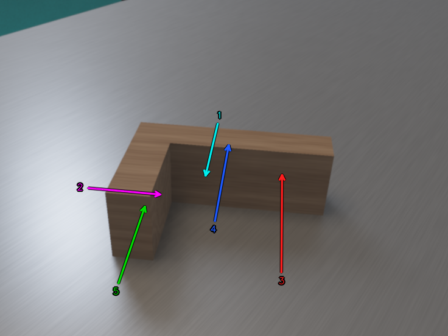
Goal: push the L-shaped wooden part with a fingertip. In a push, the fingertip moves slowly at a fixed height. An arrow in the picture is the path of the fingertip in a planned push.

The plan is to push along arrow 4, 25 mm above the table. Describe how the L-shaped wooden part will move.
It slides, and turns counterclockwise by about 15° (seen from above).
